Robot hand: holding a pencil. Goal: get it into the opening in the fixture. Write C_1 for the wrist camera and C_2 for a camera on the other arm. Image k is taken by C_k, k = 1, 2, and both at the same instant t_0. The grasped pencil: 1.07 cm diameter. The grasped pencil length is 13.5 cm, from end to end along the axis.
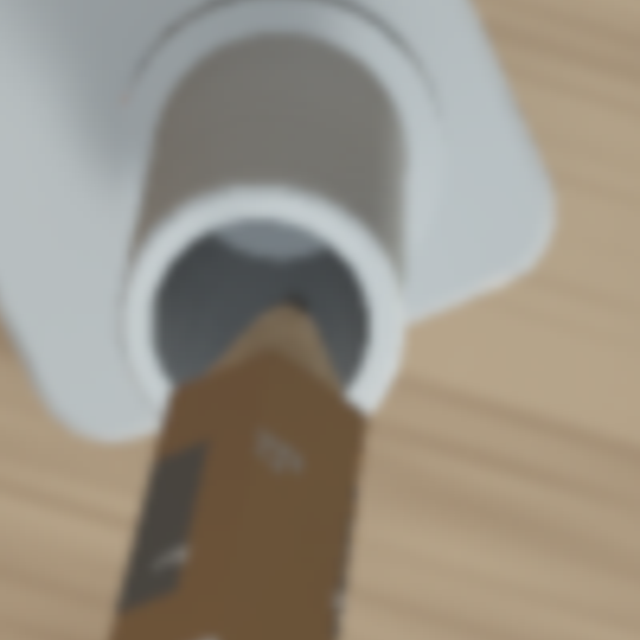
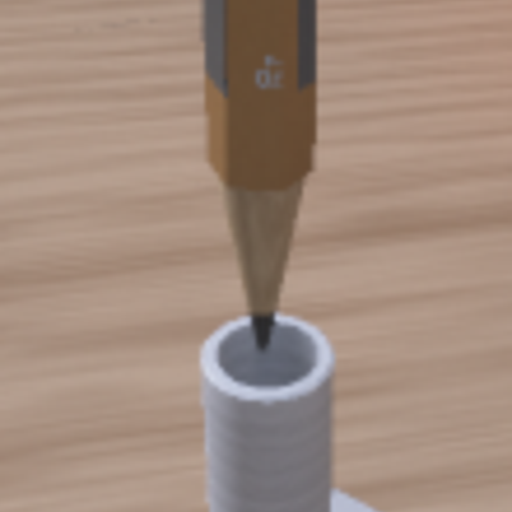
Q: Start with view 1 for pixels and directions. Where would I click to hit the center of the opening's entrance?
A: (260, 325)
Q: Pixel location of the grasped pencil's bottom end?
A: (292, 302)
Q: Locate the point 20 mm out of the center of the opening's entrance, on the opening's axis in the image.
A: (246, 439)
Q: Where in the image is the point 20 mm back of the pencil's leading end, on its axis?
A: (267, 434)
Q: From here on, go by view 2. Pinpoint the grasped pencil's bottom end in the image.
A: (262, 349)
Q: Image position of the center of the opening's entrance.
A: (268, 354)
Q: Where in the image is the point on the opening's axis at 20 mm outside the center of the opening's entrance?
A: (265, 206)
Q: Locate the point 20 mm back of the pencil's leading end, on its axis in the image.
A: (261, 191)
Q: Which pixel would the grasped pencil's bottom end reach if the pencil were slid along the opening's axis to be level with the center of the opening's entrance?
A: (263, 370)
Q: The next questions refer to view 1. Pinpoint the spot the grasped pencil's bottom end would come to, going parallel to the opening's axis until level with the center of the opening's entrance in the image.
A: (293, 286)
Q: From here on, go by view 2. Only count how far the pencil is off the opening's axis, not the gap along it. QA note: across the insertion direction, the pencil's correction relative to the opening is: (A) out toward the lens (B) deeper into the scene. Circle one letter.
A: B
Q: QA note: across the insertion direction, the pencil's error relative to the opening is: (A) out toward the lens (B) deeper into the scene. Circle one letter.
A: A
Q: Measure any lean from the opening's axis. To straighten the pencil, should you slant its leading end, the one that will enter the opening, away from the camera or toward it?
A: away
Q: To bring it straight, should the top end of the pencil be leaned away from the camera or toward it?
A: Lean it 3.2 degrees toward the camera.
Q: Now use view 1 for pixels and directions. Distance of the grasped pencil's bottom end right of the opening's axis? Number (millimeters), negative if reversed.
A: +1
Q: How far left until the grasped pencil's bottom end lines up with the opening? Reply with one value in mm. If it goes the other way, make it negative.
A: +1
